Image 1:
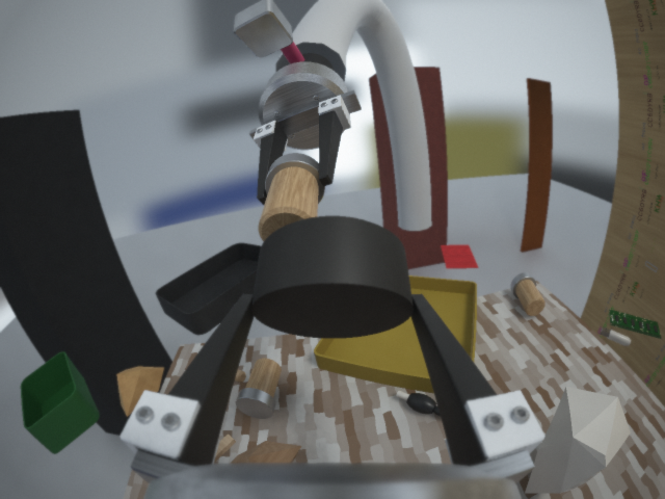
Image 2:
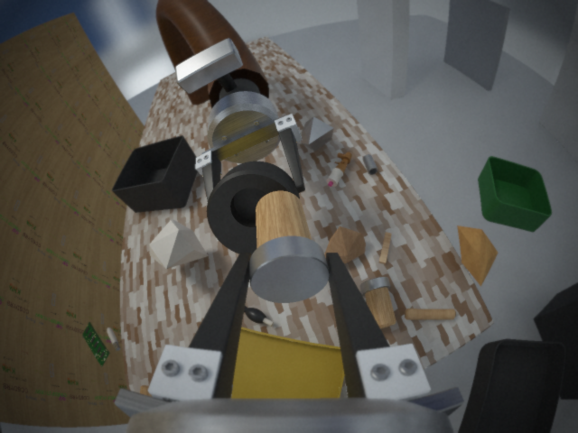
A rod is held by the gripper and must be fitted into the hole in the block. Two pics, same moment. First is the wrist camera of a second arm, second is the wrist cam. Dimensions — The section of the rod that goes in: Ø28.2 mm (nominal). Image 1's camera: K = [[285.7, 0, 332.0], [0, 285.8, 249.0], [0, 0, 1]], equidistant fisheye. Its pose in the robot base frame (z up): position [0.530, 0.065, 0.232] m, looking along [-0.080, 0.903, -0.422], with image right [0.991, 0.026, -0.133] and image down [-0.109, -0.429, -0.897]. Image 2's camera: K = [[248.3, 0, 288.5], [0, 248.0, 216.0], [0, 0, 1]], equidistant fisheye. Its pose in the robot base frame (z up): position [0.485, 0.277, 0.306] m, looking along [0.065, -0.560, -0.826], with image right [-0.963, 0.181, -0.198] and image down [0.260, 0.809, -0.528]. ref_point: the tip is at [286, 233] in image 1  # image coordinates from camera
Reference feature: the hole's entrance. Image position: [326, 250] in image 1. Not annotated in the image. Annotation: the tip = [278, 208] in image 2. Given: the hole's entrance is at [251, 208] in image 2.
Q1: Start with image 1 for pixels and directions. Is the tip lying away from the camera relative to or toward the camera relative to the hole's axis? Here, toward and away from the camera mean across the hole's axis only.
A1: away
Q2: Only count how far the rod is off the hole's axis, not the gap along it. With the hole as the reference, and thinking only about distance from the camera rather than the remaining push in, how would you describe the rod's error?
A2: Further from the camera than the target
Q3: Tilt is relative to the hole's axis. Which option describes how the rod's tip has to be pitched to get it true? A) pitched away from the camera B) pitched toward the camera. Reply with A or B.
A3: A
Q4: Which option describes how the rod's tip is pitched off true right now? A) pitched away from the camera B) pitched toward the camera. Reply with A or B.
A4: B
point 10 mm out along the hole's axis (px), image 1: [326, 232]
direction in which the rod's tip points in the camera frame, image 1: [0.02, 0.67, -0.74]
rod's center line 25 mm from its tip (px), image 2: [283, 236]
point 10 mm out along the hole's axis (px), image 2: [249, 214]
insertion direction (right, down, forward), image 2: [0.00, -0.42, 0.91]
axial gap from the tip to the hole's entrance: 11.1 mm
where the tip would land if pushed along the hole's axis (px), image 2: [279, 201]
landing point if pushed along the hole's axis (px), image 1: [284, 254]
